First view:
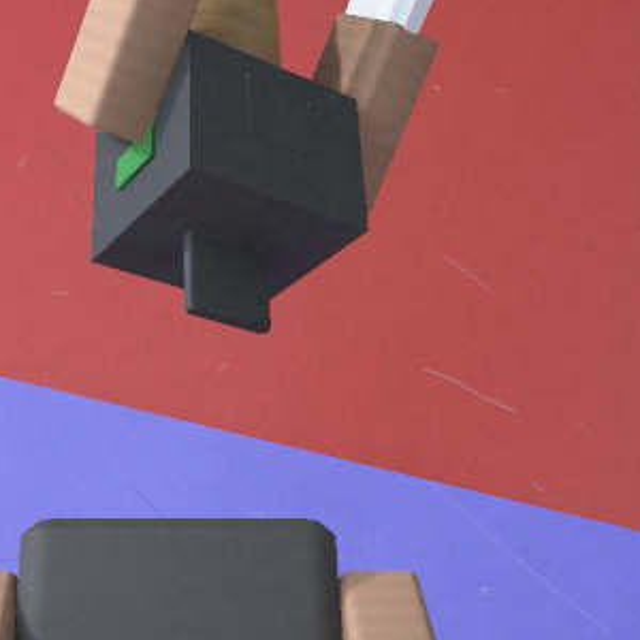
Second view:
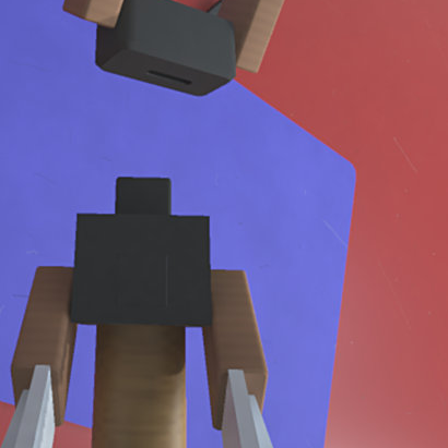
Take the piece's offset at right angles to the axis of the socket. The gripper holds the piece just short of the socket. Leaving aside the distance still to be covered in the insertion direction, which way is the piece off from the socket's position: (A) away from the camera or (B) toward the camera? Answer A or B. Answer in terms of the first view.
B
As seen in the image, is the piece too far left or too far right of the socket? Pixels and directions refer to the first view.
Too far right
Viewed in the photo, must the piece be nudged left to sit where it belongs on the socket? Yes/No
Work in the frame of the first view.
Yes
